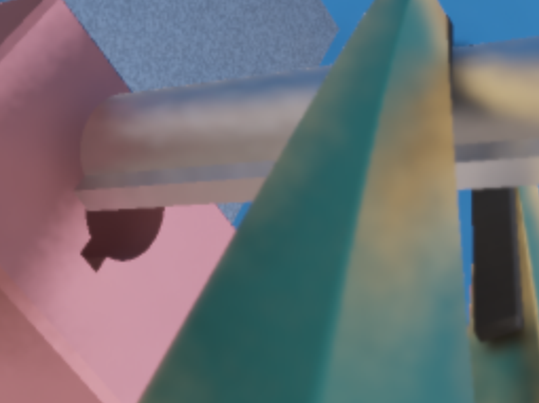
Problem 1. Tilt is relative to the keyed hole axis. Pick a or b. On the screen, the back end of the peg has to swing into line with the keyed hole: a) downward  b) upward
b

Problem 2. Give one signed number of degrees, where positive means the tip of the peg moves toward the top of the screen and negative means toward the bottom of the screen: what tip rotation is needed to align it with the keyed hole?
-2

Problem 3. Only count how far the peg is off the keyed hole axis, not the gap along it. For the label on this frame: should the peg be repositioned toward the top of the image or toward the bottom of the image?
Bottom

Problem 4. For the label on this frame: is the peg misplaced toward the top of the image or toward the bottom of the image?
Top

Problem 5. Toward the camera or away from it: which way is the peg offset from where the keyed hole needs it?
Toward

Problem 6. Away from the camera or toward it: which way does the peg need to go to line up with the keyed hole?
away

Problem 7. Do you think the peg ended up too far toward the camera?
Yes
